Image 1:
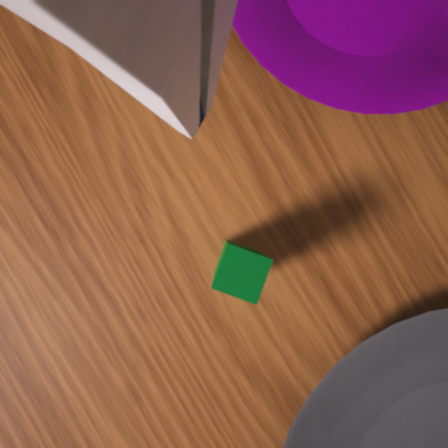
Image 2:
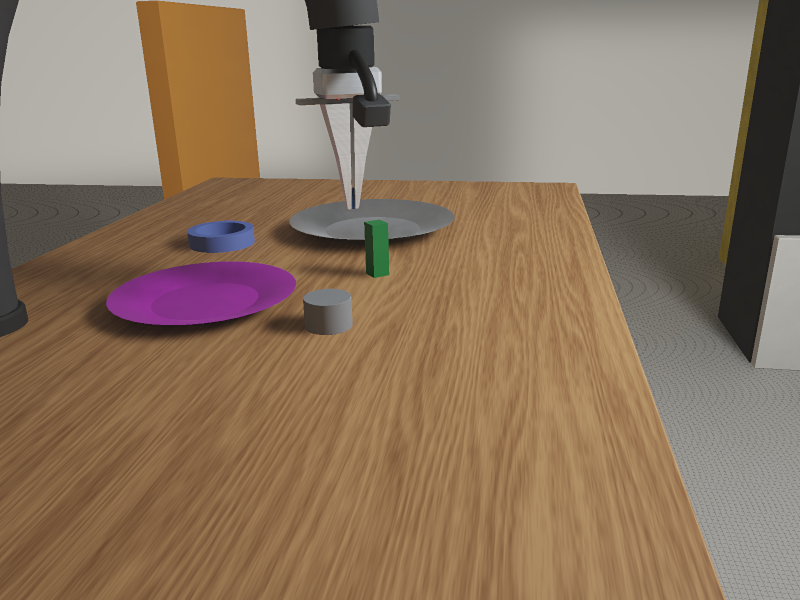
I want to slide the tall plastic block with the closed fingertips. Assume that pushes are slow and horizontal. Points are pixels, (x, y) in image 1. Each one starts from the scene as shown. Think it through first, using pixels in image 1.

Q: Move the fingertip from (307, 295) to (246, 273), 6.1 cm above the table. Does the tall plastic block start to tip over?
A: Center of mass: (238, 265)
The push is 6.1 cm up, and the edge of the base is 1.2 cm past the center of mass.
Tipping takes table friction over about 0.2, and most tables have more.
Answer: Yes

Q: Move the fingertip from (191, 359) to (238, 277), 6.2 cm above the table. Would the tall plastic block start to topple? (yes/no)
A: Center of mass: (238, 265)
The push is 6.2 cm up, and the edge of the base is 1.2 cm past the center of mass.
Tipping takes table friction over about 0.2, and most tables have more.
Answer: yes
